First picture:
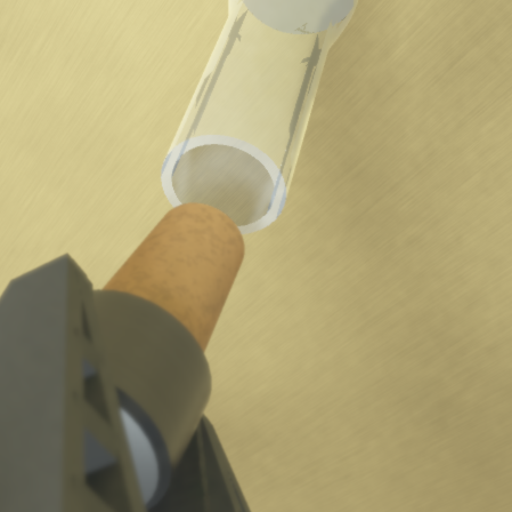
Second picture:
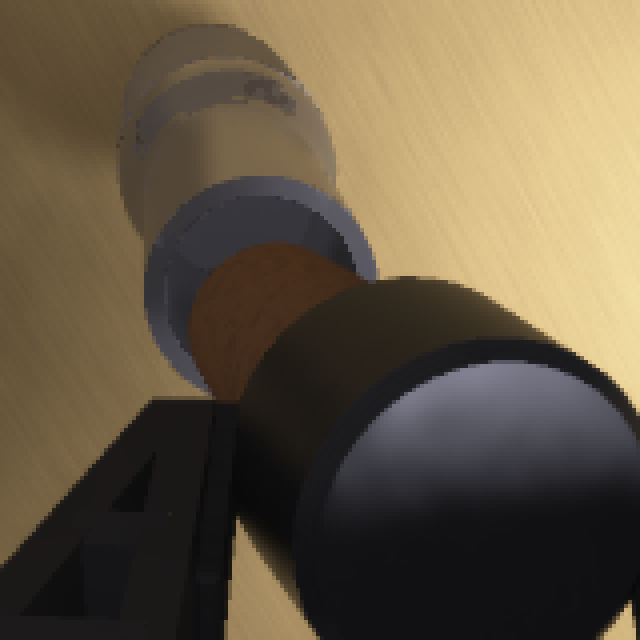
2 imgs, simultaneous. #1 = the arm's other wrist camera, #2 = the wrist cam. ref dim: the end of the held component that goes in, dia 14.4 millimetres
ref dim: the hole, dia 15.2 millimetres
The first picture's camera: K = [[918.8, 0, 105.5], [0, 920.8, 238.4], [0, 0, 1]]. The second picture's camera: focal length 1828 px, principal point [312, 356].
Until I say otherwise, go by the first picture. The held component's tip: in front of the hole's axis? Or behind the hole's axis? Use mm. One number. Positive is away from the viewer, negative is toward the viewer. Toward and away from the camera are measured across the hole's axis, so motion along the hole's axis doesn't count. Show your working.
The first picture: tip at [200, 242], hole at [222, 186]
The second picture: tip at [272, 326], hole at [261, 292]
Let g be the gap along the axis, d the offset away from the first picture's camera, and s the offset to the right in the first picture
s ≈ -0.2 mm
In the first picture it looks 8.1 mm out along the axis: 0.66 g + 0.75 d = 8.1
In the second picture it looks 2.6 mm out along the axis: 0.23 g - 0.83 d + 0.51 s = 2.6
Solving: g = 12.1 mm, d = 0.1 mm
=> 0.1
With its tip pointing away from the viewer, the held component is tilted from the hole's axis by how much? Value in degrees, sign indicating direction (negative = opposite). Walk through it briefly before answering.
If it were straight, the held component would be seen about 45° from end-on
It's seen about 36° from end-on
Its back end leans 45 - 36 = 9° toward the viewer, so its tip points away from the viewer
=> 9
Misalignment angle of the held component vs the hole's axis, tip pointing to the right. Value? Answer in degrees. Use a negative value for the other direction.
7
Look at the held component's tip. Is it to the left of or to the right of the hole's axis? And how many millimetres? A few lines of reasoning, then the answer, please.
Tip at [200, 242], hole at [222, 186]
Gap along the axis ≈ 12.1 mm
Pushed straight in, it lands at [221, 187]
Its miss has a component of 1.1 px to the left
Scale that way ≈ 6.98 px/mm
Offset = 1.1 / 6.98 = 0.2 mm
=> Left, 0.2 mm
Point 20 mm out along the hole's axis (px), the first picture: [187, 283]
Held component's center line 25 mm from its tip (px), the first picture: [132, 353]
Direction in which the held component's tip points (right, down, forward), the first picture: [0.39, -0.50, 0.77]
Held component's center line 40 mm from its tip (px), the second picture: [480, 525]
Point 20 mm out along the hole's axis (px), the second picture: [280, 357]
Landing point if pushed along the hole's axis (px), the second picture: [261, 289]
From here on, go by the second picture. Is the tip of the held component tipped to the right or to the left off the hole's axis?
Left
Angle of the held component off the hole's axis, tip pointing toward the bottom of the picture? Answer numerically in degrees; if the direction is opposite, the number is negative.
-1
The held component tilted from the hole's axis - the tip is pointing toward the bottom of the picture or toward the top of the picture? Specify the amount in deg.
Up, 1°
